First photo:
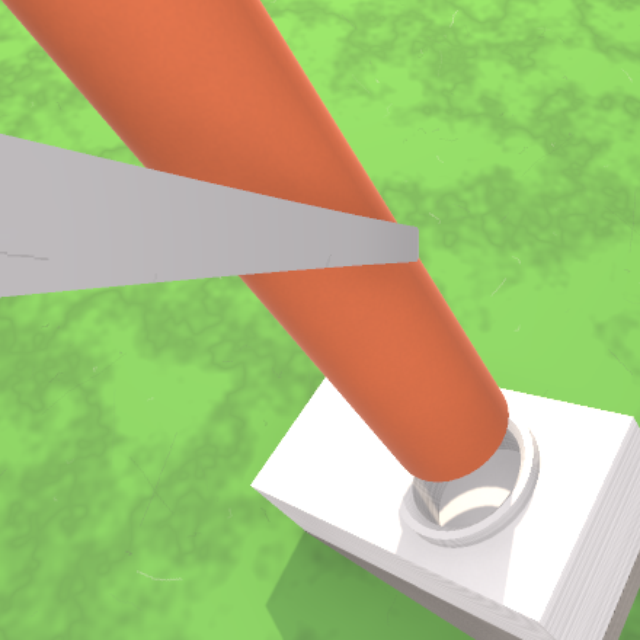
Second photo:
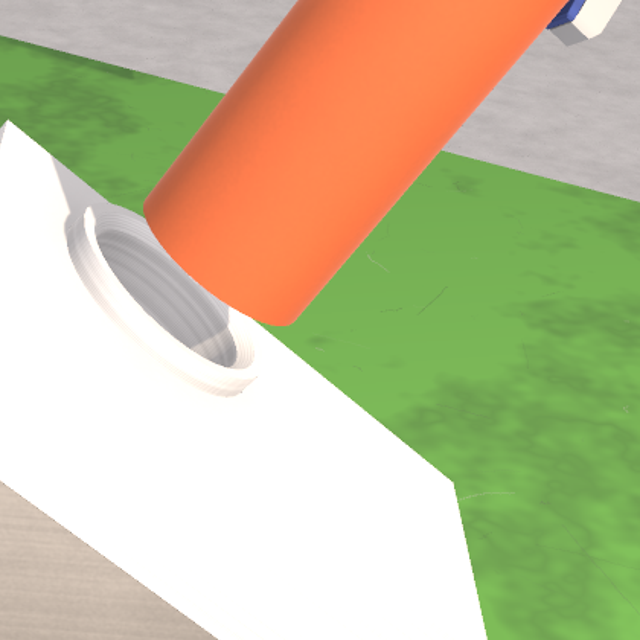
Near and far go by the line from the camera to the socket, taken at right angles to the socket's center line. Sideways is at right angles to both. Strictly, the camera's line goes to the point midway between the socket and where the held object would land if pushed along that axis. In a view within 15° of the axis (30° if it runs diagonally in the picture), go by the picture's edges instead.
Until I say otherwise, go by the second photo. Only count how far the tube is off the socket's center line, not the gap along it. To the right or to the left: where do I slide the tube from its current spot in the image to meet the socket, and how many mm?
To the left, 1.8 mm
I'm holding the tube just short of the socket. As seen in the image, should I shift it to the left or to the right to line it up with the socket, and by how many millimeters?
To the left, 1.8 mm
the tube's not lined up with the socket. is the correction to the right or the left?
to the left
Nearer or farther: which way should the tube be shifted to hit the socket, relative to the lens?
Farther
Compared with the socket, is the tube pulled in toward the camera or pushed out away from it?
Pulled in
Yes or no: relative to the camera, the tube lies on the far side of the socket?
No
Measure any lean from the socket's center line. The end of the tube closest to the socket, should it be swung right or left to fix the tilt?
It should be swung left.
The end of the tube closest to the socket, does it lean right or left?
It leans right.
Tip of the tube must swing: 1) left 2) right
1
